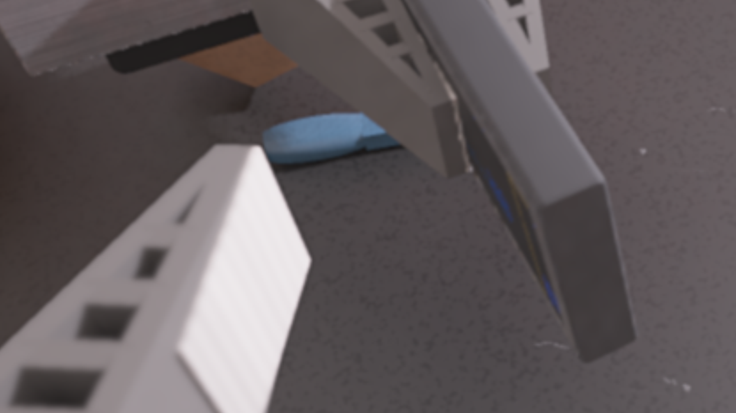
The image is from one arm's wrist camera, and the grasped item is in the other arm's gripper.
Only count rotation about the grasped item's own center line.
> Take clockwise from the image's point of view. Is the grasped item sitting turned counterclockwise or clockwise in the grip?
Counterclockwise
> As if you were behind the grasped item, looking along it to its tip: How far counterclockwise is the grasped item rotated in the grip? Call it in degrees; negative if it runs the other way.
-5
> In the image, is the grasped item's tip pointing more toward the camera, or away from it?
Toward
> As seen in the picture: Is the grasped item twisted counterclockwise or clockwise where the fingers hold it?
Counterclockwise
